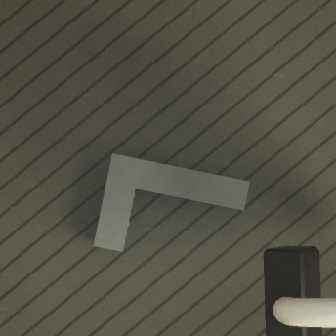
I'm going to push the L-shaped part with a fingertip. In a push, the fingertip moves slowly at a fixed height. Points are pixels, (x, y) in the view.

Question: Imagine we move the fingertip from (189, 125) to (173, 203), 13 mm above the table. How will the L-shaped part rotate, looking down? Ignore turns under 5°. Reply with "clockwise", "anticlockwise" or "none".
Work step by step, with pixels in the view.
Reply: In the view, it goes mostly down.
The center of mass is at (157, 193).
The push's line passes right of the center of mass.
Pushing down, right of the center of mass, turns it clockwise.
Answer: clockwise
